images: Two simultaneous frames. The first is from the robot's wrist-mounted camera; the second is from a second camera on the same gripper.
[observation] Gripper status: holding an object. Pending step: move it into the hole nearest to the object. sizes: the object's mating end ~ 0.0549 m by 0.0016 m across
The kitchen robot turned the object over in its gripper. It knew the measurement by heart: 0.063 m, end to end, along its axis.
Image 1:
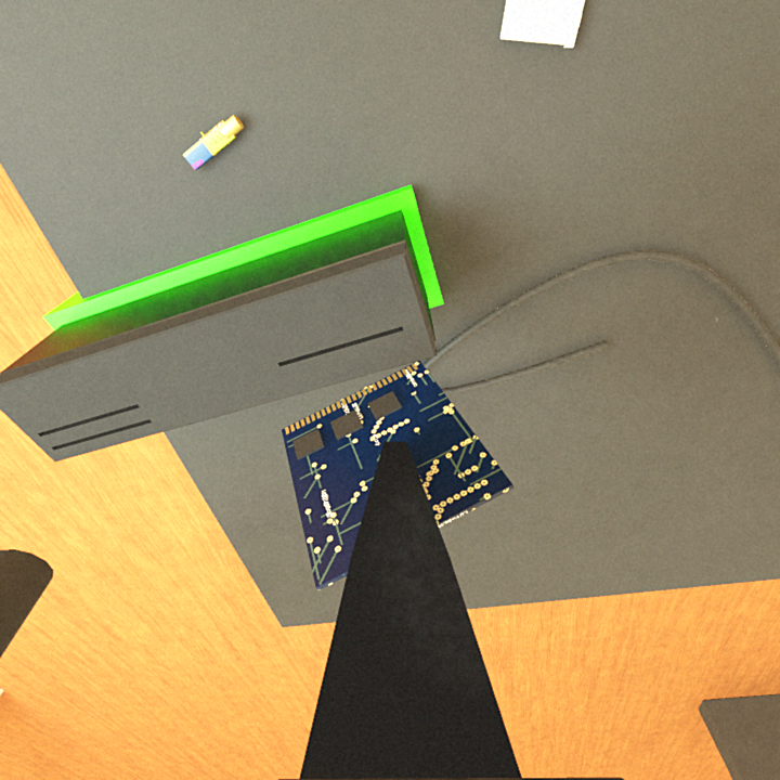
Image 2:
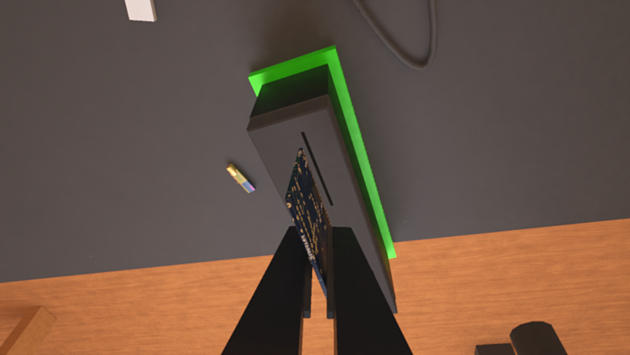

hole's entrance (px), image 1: (339, 347)
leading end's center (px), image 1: (351, 395)
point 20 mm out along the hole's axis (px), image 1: (334, 373)
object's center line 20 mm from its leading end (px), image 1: (367, 430)
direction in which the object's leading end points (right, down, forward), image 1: [-0.32, -0.55, 0.77]
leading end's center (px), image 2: (320, 198)
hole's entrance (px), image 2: (318, 171)
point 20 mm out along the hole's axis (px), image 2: (317, 193)
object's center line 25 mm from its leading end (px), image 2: (319, 221)
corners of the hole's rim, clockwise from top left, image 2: (300, 133), (304, 132), (333, 204), (330, 205)
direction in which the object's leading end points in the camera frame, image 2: [0.03, -0.32, 0.95]
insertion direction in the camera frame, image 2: [0.03, -0.60, 0.80]
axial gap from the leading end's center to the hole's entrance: 32.6 mm
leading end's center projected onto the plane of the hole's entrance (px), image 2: (320, 161)
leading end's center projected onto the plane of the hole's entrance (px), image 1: (356, 350)
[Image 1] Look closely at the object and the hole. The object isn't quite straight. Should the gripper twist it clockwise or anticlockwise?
clockwise
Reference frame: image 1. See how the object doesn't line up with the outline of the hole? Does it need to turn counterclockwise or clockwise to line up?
clockwise
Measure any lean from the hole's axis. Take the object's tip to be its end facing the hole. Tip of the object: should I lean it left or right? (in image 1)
Right.
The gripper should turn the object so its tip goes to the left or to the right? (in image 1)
So the tip goes to the right.
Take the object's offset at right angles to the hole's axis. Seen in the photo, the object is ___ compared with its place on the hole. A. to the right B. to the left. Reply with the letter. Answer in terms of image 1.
A
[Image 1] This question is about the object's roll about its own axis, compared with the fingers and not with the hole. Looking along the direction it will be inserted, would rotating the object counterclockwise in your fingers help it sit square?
No
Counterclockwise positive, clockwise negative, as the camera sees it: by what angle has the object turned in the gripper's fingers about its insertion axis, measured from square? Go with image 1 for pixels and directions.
20.5°
